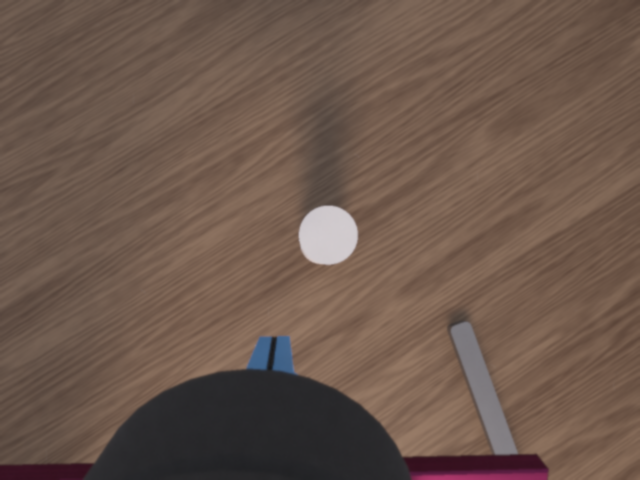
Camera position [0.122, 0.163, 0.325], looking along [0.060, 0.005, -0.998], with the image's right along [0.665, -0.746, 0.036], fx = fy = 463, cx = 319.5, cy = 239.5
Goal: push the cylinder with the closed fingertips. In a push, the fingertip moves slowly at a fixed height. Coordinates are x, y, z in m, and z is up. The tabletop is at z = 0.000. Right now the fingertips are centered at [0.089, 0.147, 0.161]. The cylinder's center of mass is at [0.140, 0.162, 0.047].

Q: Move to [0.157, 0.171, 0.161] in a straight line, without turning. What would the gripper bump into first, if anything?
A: Nothing
